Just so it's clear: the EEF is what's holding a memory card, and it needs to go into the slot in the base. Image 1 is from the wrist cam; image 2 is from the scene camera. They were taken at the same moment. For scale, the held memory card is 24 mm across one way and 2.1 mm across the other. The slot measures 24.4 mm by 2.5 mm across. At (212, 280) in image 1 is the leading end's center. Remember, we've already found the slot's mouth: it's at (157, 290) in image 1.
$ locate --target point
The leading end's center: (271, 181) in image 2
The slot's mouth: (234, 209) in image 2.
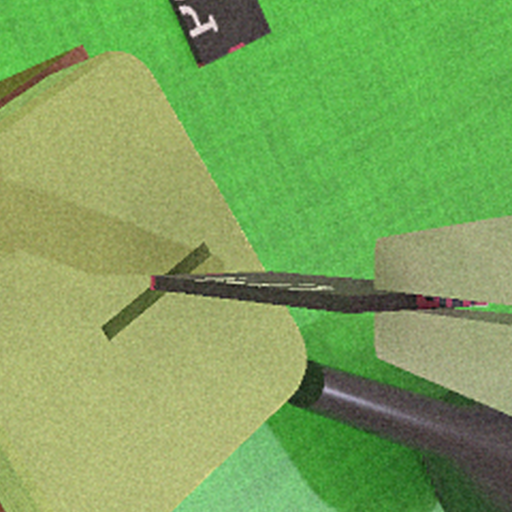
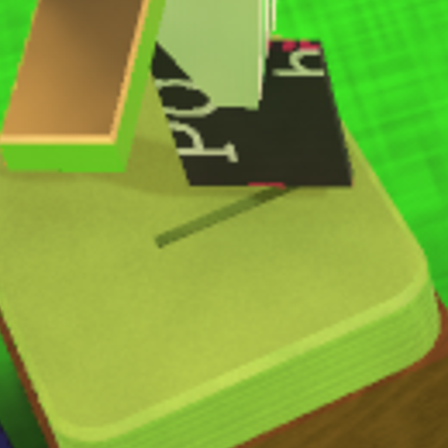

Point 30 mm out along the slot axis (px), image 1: (327, 285)
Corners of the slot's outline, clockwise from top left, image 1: (100, 327), (204, 241), (212, 254), (108, 341)
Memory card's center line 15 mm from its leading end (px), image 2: (254, 119)
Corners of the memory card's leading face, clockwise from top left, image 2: (192, 174), (354, 177), (352, 188), (189, 186)
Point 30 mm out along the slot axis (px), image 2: (191, 66)
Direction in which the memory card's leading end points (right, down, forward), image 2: [0.05, 0.64, 0.77]
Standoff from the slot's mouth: 4.6 mm
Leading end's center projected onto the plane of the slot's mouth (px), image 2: (277, 202)
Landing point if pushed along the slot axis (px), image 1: (190, 280)
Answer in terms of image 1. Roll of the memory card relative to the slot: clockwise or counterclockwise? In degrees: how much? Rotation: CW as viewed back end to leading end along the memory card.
Clockwise, 31.4°
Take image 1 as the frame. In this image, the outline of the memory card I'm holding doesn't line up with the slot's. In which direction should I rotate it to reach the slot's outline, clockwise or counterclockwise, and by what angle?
Counterclockwise, 31.4°.
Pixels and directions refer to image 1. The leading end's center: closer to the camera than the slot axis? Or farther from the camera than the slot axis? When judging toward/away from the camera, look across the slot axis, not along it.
Farther
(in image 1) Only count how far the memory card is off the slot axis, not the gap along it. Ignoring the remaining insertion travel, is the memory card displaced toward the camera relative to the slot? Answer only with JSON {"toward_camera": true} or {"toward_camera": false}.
{"toward_camera": false}
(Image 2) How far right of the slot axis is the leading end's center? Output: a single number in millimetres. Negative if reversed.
6.3
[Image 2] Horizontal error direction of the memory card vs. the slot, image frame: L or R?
R
